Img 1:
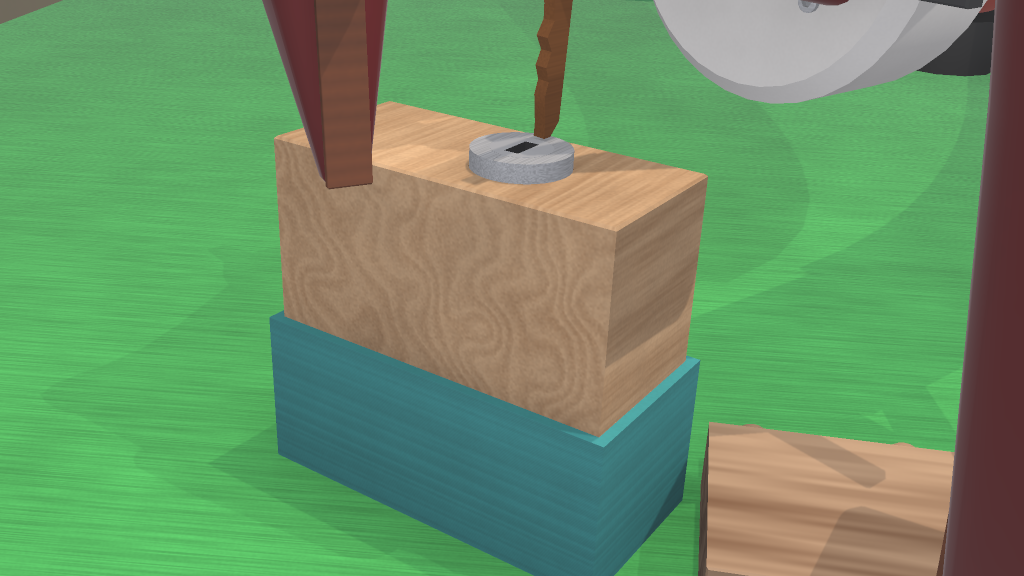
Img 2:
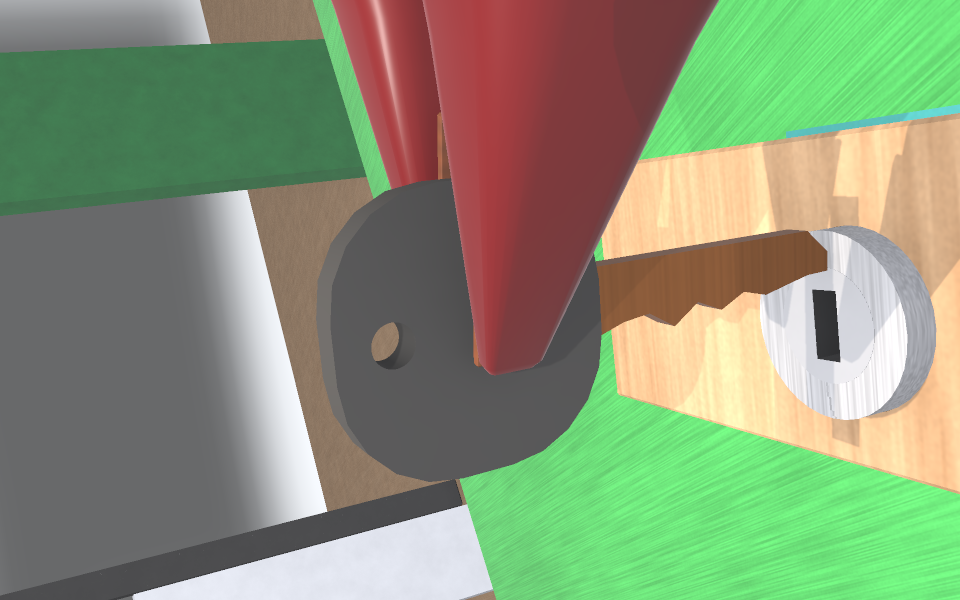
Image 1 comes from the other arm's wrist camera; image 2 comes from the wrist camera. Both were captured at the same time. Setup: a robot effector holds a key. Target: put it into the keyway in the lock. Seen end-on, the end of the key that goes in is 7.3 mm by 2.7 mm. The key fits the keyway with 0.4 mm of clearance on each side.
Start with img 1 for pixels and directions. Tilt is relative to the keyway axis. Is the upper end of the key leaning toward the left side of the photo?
No

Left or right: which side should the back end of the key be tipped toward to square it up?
Left

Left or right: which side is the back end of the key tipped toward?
Right

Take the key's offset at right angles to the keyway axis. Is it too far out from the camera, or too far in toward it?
Too far out from the camera, 6 mm.

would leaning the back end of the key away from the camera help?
yes

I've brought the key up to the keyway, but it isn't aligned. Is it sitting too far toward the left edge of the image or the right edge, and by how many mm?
The right edge, 4 mm

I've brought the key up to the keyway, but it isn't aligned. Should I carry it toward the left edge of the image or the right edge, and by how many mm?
The left edge, 4 mm

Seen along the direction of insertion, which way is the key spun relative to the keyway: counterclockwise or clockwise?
It's spun clockwise.

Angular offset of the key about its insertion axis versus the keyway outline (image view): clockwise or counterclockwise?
clockwise

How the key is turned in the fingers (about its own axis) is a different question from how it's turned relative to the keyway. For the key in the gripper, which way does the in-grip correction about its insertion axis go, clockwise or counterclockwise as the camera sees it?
clockwise
